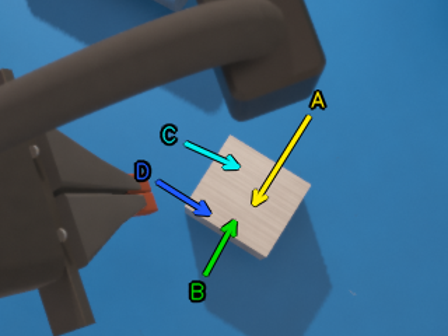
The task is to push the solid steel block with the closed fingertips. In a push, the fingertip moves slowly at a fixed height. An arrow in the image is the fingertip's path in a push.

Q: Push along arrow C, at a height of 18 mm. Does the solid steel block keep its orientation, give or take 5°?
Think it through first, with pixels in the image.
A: The push goes from (186, 143) to (237, 166).
In the image, it goes mostly right.
The center of mass is at (245, 199).
The push's line passes above the center of mass.
Pushing right, above the center of mass, turns it clockwise.
Answer: No.
